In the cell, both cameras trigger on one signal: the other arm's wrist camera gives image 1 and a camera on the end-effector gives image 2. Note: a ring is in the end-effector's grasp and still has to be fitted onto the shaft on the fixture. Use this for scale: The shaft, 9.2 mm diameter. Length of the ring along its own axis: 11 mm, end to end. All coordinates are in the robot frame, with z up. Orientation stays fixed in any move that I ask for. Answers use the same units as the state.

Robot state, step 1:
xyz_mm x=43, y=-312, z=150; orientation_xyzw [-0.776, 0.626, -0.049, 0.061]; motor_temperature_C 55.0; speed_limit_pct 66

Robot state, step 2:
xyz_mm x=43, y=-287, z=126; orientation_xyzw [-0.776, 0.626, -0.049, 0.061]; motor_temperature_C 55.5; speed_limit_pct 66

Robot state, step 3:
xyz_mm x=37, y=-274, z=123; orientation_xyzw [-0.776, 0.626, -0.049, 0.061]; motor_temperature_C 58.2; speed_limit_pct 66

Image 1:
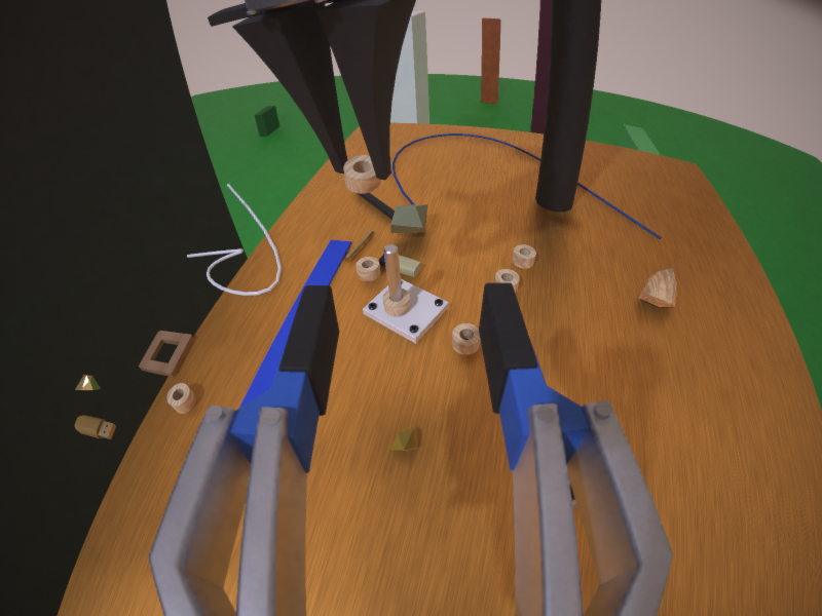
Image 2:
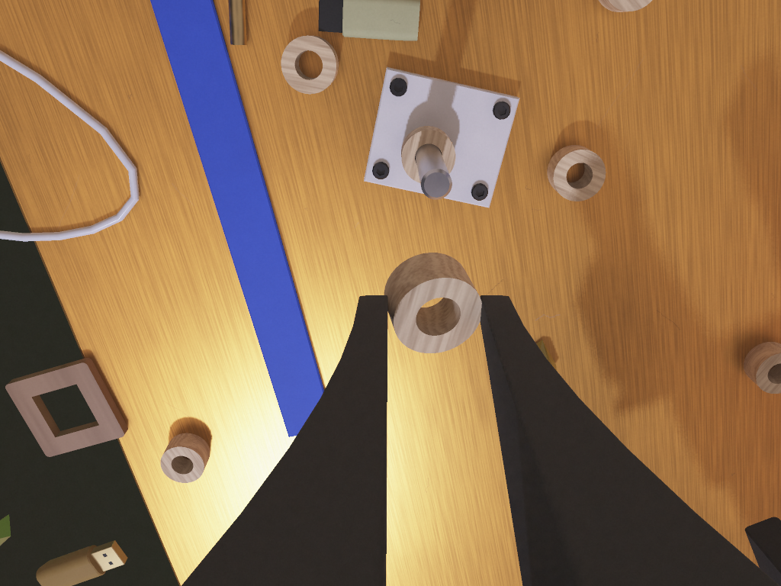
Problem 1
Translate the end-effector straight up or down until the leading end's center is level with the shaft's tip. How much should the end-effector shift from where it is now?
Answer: x=0, y=0, z=-54
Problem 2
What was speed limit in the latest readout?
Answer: 66%
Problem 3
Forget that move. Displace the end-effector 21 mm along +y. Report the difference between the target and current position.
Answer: x=0, y=21, z=0
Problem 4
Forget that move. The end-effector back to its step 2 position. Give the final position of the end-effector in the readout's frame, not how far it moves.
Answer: x=43, y=-287, z=126
